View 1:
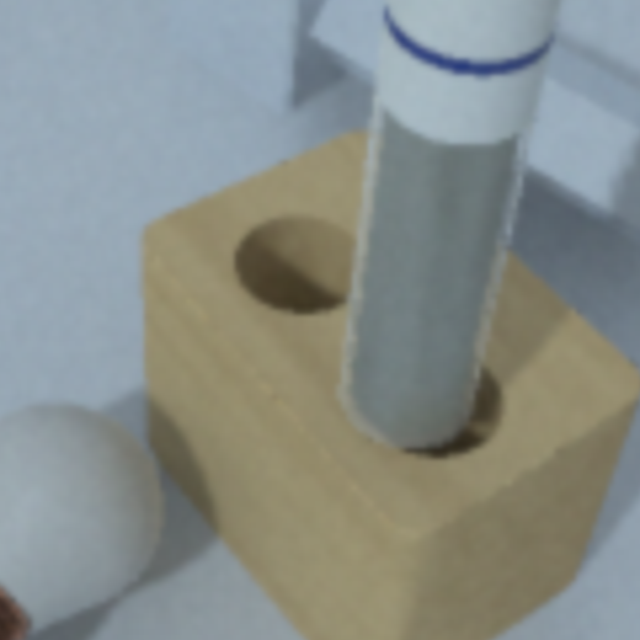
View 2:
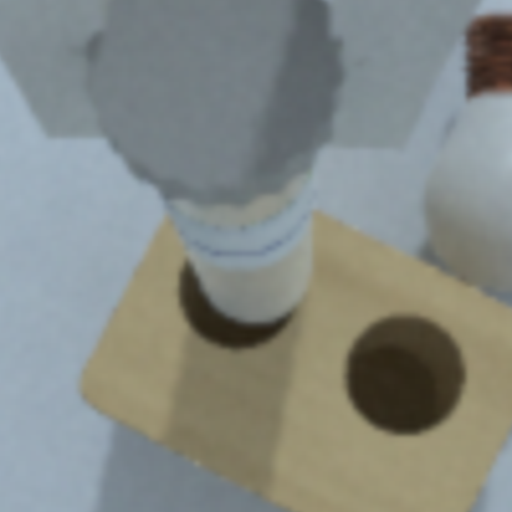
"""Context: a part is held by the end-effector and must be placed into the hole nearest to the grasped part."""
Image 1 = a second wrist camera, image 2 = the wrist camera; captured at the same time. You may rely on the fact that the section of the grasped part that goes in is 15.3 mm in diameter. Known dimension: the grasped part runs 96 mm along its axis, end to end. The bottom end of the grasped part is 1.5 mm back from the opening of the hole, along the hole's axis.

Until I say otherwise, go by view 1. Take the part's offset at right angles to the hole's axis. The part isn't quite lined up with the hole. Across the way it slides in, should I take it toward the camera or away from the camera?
away
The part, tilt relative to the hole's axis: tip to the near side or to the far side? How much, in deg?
0.0°
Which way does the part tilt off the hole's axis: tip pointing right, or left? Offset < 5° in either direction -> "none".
none
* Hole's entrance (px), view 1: [432, 399]
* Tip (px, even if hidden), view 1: [405, 400]
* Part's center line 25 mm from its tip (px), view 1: [430, 253]
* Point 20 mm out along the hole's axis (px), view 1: [454, 286]
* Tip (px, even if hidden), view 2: [255, 268]
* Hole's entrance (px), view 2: [238, 289]
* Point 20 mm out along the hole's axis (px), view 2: [231, 266]
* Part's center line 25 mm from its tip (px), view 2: [249, 235]
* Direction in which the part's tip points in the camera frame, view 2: [0.07, 0.13, 0.99]
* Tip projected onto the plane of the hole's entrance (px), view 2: [256, 270]
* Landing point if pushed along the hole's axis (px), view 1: [404, 408]
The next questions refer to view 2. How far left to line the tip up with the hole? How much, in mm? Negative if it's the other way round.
2.5
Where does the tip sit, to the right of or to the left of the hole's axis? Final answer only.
Right
